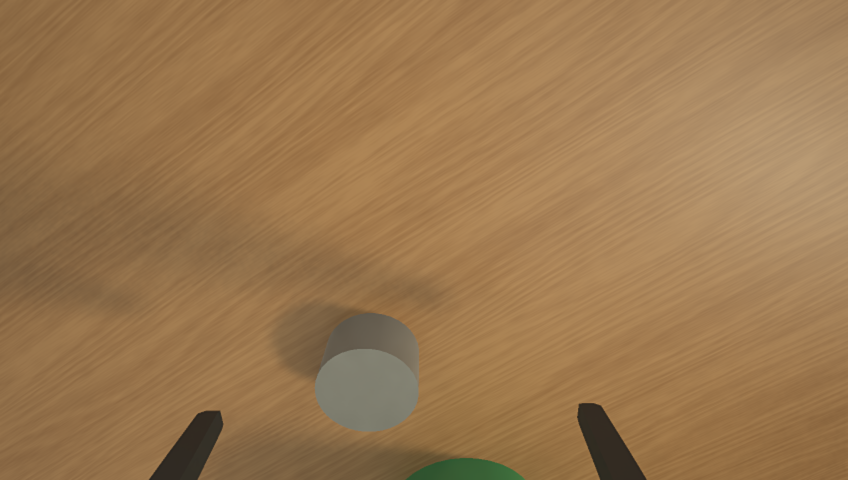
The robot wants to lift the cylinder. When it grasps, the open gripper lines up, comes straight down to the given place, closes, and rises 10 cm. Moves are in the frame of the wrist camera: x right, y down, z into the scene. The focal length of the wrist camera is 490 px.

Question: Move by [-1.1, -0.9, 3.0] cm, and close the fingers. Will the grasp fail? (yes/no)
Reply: no

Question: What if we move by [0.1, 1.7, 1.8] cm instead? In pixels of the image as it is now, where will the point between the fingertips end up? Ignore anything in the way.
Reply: [403, 445]

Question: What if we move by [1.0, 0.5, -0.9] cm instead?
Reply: [431, 442]

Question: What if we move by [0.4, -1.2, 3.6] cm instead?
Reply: [414, 347]

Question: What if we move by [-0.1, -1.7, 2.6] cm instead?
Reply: [399, 338]

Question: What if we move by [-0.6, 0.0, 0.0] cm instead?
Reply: [378, 413]

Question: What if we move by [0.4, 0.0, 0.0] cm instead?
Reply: [414, 413]
